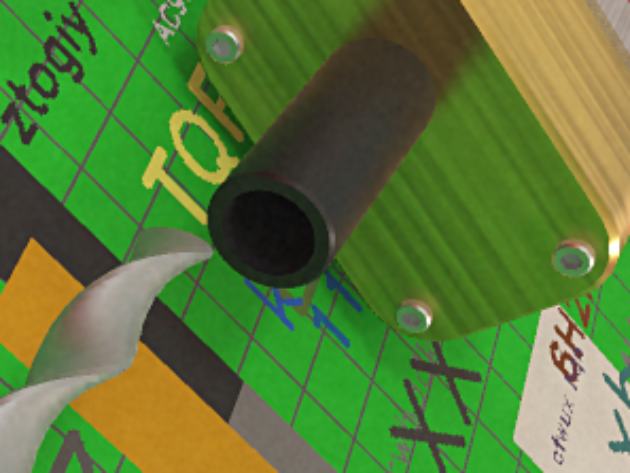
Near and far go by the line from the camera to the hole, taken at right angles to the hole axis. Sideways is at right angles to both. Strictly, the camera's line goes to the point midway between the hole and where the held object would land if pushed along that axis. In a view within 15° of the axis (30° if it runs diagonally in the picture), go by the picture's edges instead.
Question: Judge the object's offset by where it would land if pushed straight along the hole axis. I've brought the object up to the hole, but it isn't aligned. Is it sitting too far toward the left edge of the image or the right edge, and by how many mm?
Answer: The left edge, 6.3 mm
